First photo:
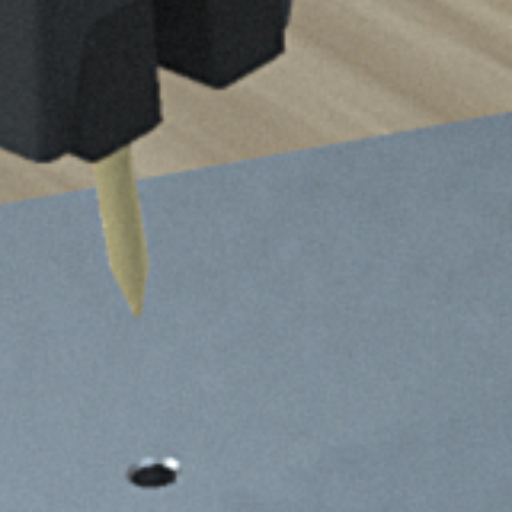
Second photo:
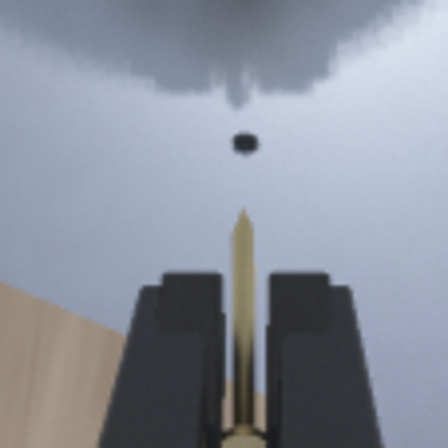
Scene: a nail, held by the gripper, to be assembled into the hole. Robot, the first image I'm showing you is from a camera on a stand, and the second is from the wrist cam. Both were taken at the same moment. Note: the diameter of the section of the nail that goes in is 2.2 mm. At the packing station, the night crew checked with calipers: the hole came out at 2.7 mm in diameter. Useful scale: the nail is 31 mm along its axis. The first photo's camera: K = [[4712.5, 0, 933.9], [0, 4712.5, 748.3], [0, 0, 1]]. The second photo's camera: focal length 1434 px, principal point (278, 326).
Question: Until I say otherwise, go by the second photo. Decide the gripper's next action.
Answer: Tilt the nail's rear end 3 deg to the near side, pivoting on its tip. Then guide it straight in.
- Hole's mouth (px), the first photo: (154, 472)
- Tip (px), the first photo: (138, 315)
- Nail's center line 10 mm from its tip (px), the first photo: (112, 160)
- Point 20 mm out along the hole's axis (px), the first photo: (120, 170)
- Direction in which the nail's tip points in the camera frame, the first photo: [0.04, 0.81, 0.59]
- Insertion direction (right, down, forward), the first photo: [0.00, 0.80, 0.60]
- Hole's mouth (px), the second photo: (244, 144)
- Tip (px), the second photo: (243, 209)
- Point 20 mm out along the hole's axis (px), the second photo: (242, 274)
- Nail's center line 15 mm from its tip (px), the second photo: (243, 319)
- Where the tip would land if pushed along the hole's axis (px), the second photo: (244, 143)
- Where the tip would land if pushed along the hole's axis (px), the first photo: (155, 473)
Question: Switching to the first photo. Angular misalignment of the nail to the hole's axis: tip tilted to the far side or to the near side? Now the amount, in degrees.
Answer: 1 deg to the near side
